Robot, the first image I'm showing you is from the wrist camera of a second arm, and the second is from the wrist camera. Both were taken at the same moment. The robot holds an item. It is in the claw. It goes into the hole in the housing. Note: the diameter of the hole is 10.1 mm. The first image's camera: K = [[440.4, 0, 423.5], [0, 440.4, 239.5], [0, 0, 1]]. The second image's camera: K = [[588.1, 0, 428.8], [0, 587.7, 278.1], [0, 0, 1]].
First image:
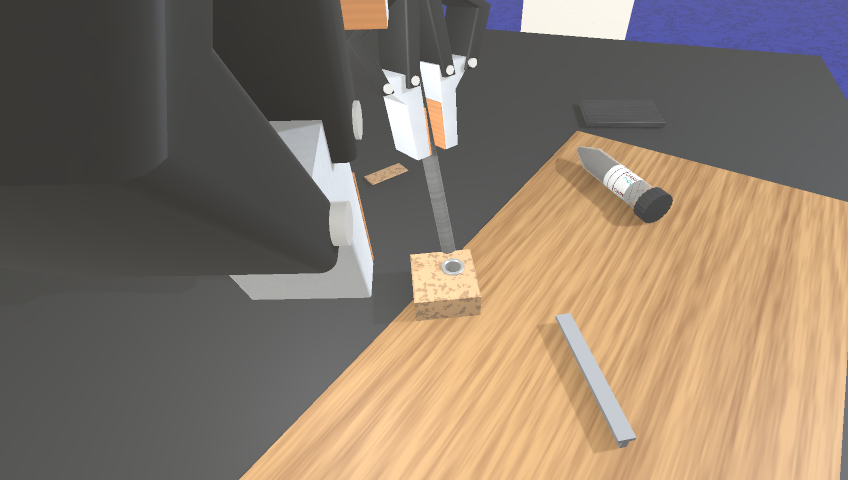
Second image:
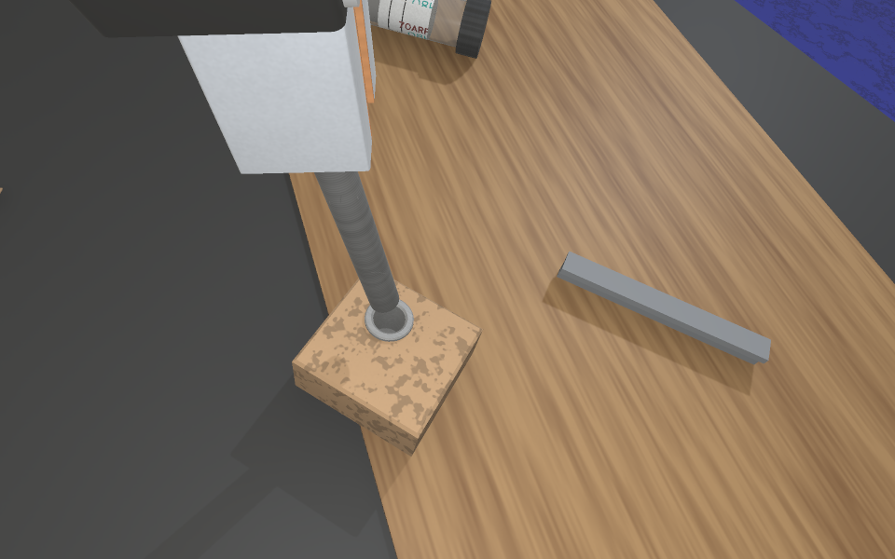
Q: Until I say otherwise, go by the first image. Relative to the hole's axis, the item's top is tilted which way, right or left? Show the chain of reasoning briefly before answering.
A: Leading end at [448, 250]
50 mm back along its center line: [434, 178]
If it were straight, that would be at [447, 185]
The difference has a component of 13.9 px left
At about 1.74 px/mm, that's 13.9 / 1.74 = 8.0 mm
Its top leans asin(8.0 / 50) = 9° that way, so its leading end points right
=> Left
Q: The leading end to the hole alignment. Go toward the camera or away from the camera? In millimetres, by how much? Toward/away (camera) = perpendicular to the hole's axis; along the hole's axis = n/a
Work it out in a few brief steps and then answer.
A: The first image: leading end at [448, 250], hole at [452, 265]
The second image: leading end at [384, 299], hole at [389, 317]
Let g be the gap along the axis, d the offset away from the first image's camera, and s the offset to the right in the first image
s ≈ -2.7 mm
In the first image it looks 10.1 mm out along the axis: 0.7 g + 0.71 d = 10.1
In the second image it looks -2.2 mm across the axis (right is positive): -0.86 d + 0.51 s = -2.2
Solving: g = 13.5 mm, d = 1.0 mm
=> 1.0 mm toward
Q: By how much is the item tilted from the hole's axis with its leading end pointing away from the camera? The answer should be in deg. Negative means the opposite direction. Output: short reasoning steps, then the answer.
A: If it were straight, the item would be seen about 47° from end-on
It's seen about 59° from end-on
Its top leans 59 - 47 = 12° away from the camera, so its leading end points toward the camera
=> -12
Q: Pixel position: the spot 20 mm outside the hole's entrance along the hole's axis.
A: [452, 243]
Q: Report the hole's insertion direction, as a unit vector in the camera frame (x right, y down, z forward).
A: [0.05, 0.74, 0.67]
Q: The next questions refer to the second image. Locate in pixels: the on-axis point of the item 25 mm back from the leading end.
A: [366, 250]
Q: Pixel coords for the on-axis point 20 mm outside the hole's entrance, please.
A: [394, 283]
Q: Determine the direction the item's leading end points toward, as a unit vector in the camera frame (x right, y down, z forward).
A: [0.12, 0.53, 0.84]
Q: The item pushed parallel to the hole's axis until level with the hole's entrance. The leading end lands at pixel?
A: [381, 321]
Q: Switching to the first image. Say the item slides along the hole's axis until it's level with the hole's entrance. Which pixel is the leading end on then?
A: [448, 264]
